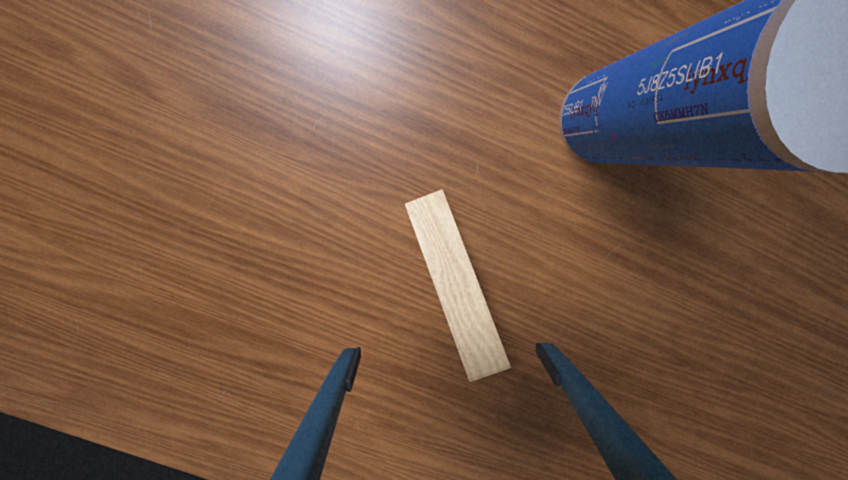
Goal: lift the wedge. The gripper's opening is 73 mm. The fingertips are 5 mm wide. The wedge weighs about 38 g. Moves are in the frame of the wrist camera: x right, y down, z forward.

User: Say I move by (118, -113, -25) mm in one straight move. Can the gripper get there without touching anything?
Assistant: No

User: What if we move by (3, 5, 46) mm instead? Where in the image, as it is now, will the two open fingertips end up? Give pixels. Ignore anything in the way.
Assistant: (382, 334) and (515, 330)

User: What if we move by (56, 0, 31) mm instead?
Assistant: (482, 332) and (626, 328)
